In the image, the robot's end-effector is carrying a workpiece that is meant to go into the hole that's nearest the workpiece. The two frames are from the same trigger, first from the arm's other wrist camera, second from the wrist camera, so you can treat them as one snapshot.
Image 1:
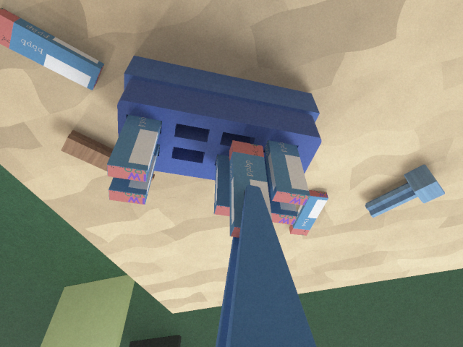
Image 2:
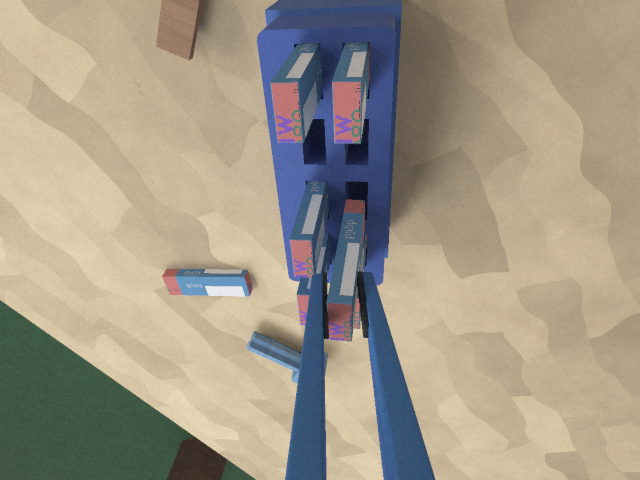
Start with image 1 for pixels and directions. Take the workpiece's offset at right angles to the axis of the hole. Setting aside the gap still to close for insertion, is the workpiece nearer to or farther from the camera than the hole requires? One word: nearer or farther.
farther

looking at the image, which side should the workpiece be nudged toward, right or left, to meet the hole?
left
